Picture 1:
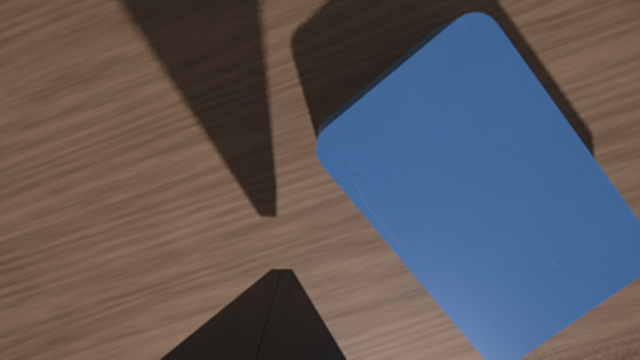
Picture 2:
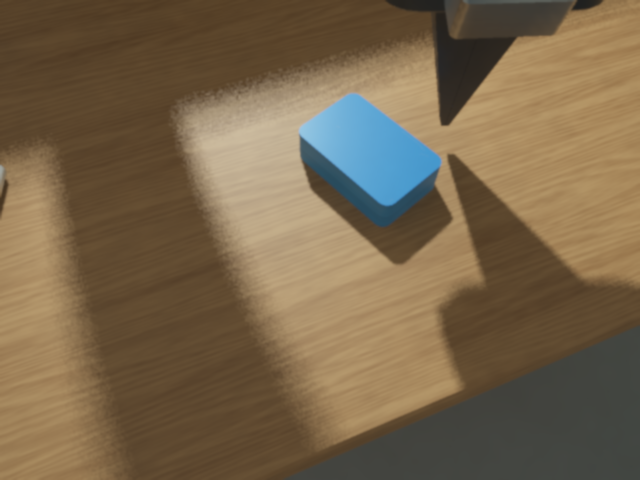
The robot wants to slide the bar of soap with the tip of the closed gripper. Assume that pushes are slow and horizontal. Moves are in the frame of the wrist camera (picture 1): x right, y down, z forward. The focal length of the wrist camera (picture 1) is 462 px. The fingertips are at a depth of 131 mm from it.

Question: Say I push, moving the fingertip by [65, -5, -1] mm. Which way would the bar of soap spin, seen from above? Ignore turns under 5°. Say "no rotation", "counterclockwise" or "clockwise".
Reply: counterclockwise

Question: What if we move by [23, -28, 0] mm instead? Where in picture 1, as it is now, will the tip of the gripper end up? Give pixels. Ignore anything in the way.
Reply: [363, 179]

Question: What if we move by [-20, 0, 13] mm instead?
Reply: [221, 270]

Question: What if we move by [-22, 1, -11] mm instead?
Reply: [193, 292]

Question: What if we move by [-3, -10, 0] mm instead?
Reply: [271, 246]
